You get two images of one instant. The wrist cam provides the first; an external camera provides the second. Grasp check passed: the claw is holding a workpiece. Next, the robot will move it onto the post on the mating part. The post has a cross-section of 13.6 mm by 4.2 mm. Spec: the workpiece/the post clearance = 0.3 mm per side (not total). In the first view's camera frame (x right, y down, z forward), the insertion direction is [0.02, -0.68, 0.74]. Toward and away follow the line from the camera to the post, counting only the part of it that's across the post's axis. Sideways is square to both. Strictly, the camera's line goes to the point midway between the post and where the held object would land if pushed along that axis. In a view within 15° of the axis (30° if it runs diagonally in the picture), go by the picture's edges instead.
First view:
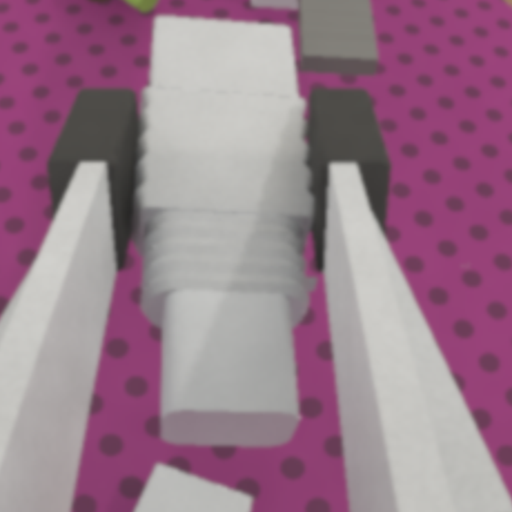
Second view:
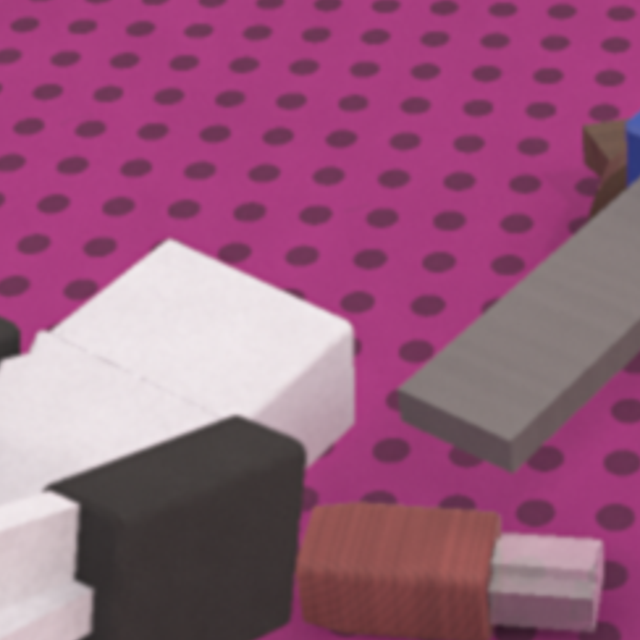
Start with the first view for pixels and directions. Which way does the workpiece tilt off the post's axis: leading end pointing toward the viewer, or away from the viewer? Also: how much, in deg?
Away, 1 degree
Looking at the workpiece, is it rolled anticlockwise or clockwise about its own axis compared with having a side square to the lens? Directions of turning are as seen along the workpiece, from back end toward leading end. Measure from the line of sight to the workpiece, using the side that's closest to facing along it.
Clockwise
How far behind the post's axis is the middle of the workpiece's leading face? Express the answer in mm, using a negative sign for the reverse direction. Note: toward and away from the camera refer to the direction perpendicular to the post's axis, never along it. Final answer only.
-6.5
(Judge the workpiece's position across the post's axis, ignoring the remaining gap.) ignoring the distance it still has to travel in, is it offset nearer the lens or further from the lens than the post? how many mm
nearer the lens, 6.5 mm
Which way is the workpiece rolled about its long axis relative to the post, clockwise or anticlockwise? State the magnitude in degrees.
Clockwise, 4 degrees
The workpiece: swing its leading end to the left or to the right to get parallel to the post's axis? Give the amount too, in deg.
Right, 3 degrees
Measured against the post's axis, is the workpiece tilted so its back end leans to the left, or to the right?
Right
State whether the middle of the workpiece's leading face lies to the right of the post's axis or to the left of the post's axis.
Left
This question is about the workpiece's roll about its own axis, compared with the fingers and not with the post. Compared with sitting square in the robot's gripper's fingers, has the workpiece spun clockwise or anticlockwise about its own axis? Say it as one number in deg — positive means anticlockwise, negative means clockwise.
-8
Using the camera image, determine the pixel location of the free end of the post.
(339, 65)
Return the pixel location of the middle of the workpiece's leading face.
(219, 50)
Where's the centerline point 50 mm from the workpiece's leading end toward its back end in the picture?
(225, 299)
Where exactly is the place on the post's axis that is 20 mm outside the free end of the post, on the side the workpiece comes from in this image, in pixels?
(346, 149)
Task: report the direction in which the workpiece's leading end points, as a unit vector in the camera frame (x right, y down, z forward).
[-0.04, -0.67, 0.74]
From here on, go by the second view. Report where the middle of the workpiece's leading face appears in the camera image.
(261, 331)
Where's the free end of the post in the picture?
(454, 430)
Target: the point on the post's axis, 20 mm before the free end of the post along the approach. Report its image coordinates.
(319, 554)
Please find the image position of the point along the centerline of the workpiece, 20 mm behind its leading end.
(126, 447)
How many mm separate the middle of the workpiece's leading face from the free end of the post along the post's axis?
2.7 mm
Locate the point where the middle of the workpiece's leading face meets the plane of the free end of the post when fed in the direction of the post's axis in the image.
(279, 316)
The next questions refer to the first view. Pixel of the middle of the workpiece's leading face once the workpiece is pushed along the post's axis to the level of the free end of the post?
(219, 39)
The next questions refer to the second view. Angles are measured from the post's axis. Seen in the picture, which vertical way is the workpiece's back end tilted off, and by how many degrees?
Down, 2°
